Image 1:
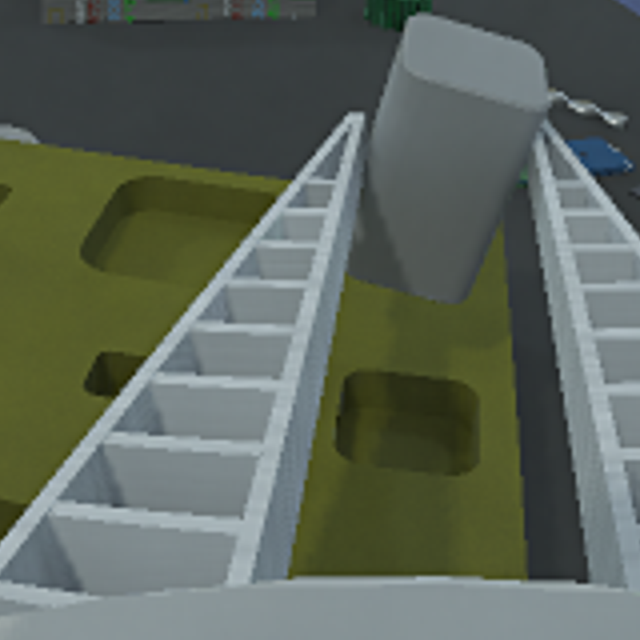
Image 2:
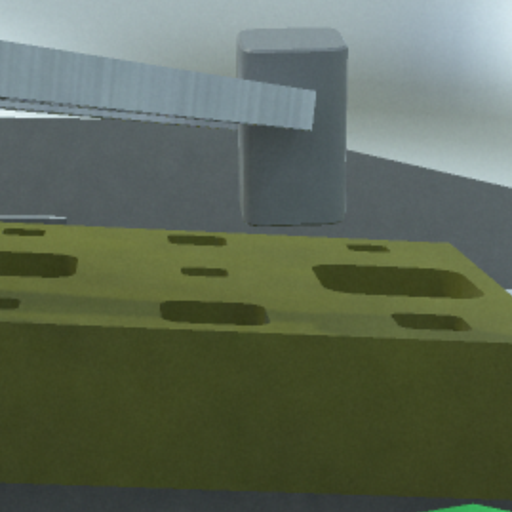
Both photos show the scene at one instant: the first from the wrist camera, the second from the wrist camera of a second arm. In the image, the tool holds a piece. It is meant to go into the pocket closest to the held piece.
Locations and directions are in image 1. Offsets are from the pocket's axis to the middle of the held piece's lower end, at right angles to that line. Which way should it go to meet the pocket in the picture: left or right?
Right

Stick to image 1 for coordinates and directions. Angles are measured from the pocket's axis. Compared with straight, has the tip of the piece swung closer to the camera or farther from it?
farther

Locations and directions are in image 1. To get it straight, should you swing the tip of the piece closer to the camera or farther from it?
closer

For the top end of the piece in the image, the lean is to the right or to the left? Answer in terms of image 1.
right

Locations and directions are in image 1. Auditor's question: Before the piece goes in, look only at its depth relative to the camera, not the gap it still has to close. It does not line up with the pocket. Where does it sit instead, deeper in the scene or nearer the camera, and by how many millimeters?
Deeper in the scene, 15 mm
